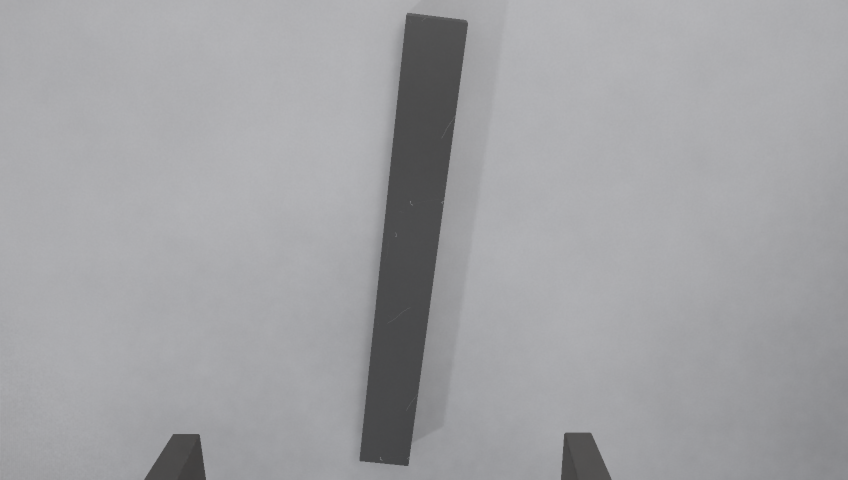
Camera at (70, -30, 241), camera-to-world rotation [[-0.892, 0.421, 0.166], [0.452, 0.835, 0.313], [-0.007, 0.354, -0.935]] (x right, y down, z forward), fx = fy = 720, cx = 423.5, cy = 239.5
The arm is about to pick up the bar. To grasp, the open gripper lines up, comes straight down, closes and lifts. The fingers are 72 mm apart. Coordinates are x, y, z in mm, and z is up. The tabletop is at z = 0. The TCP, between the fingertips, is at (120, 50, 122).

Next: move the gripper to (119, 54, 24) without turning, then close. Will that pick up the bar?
No
